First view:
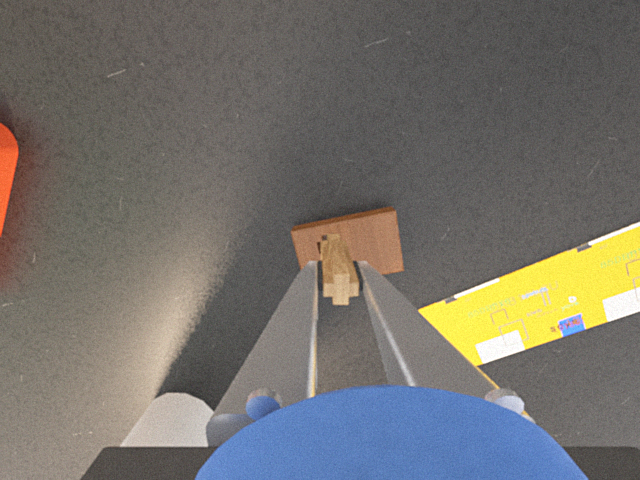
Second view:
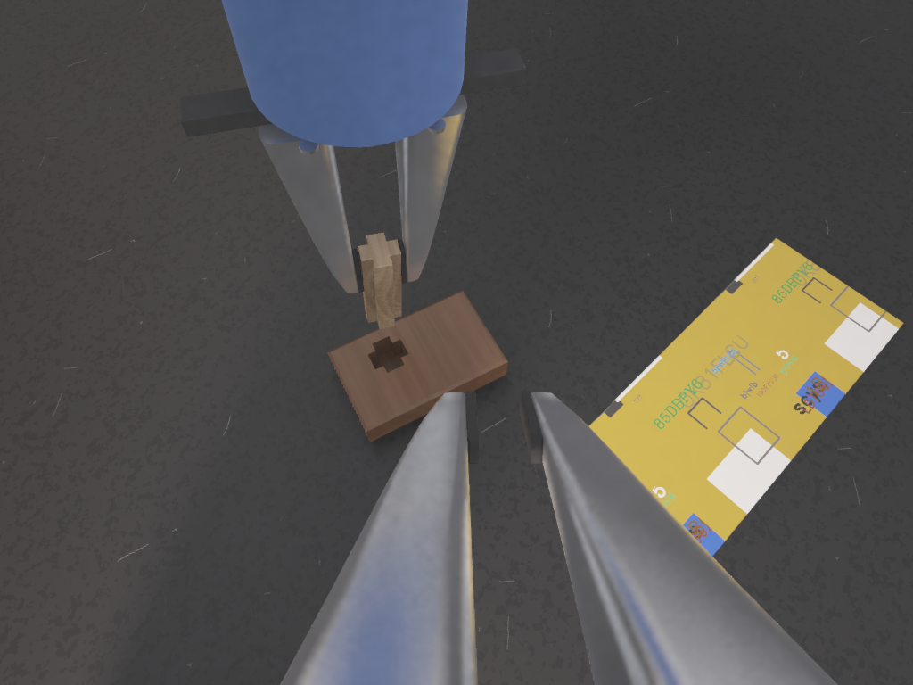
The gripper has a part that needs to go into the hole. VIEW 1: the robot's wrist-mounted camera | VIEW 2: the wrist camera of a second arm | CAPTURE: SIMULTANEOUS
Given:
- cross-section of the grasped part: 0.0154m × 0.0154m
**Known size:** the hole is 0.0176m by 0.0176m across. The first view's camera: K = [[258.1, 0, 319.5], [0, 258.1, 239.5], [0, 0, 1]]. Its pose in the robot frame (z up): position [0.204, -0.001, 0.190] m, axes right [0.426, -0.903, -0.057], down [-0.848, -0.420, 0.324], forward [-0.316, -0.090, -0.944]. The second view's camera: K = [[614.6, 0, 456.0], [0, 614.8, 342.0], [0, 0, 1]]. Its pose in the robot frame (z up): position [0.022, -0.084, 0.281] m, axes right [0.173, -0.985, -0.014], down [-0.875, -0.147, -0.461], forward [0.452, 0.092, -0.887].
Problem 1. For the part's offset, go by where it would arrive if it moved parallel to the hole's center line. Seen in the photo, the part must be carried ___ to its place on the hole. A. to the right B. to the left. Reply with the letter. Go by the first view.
B
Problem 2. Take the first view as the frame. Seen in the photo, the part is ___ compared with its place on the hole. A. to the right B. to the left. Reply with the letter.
A
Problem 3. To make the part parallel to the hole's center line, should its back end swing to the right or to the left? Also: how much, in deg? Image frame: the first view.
Left, 5 degrees
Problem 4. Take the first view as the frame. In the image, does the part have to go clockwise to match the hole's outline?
No.
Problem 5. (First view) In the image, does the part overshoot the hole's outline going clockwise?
Yes.
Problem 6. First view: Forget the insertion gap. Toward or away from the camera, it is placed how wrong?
Too much toward the camera
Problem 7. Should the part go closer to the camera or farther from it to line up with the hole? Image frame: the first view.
Farther
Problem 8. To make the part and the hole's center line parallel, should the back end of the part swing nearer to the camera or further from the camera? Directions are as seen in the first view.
Nearer
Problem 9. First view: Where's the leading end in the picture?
(333, 245)
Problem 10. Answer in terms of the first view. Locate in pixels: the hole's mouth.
(329, 245)
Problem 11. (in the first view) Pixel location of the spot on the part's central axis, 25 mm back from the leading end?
(336, 263)
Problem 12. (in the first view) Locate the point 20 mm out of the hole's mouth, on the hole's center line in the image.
(329, 256)
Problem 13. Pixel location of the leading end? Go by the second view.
(383, 313)
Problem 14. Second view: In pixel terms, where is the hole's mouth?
(388, 354)
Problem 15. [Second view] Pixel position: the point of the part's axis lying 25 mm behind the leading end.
(381, 284)
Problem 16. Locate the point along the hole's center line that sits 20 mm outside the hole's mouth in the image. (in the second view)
(383, 334)
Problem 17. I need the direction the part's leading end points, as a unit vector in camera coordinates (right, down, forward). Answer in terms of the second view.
[-0.08, 0.44, 0.89]
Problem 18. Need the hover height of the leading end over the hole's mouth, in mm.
23 mm
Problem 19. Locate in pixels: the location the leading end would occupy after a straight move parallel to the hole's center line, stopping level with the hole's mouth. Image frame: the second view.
(389, 337)
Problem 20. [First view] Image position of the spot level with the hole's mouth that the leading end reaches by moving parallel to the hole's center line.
(333, 234)
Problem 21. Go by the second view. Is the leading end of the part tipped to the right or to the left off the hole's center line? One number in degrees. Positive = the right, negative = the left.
-5
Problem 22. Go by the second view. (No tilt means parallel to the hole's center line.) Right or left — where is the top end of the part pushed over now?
It is pushed over to the right.
